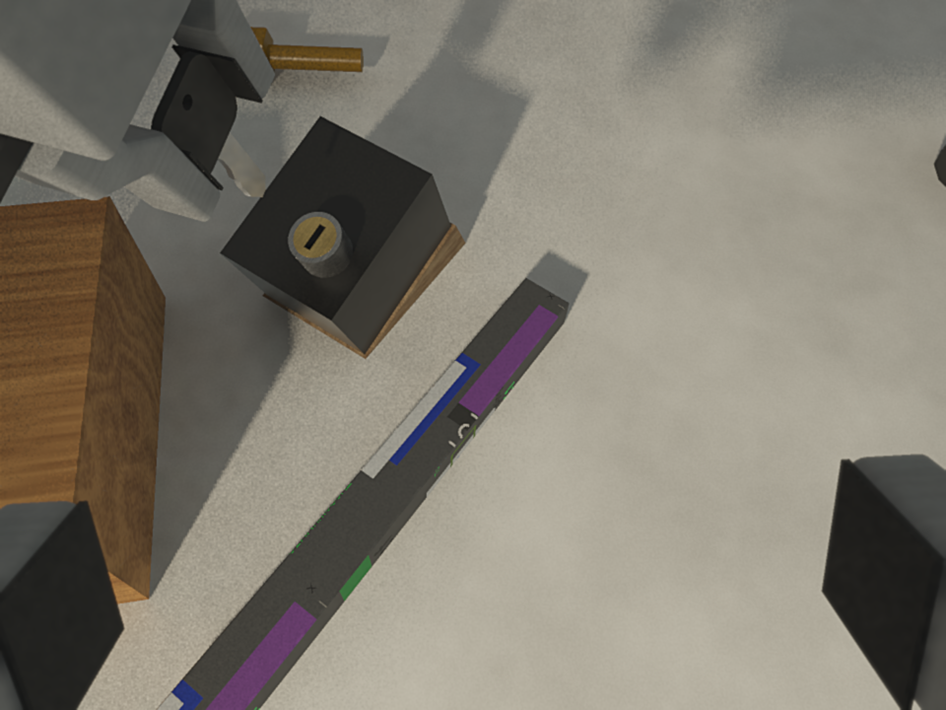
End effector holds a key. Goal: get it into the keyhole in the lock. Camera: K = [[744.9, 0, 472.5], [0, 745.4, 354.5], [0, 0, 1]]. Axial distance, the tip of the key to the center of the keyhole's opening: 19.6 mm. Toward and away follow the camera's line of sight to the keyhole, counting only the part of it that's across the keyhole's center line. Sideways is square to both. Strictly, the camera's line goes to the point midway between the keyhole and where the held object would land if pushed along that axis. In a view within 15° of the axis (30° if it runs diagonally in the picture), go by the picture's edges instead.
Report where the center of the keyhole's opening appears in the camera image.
x=314, y=237
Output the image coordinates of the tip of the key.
x=260, y=192
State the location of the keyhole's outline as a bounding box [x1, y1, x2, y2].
[303, 223, 326, 250]
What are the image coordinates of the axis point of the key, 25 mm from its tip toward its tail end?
x=226, y=152
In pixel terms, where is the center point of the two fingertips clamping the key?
x=214, y=137
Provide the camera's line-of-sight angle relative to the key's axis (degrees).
35
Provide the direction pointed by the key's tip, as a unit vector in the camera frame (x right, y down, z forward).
[0.12, 0.25, 0.96]
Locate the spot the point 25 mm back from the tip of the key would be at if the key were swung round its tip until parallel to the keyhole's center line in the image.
x=225, y=150
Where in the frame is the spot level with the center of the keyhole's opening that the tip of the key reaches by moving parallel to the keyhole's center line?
x=284, y=220
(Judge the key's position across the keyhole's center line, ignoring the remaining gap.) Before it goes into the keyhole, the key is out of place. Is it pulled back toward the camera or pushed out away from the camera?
Pushed out
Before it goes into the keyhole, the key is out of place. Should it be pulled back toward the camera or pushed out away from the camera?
Pulled back
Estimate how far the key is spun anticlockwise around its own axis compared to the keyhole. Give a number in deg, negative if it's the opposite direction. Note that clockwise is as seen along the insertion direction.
14
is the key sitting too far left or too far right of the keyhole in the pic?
too far left
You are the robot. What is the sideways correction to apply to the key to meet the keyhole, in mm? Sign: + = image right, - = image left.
+4.4 mm
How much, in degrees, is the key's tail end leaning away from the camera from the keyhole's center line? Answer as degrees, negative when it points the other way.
-2
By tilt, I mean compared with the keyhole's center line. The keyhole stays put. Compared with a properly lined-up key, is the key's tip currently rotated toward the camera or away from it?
The tip is rotated 2° away from the camera.
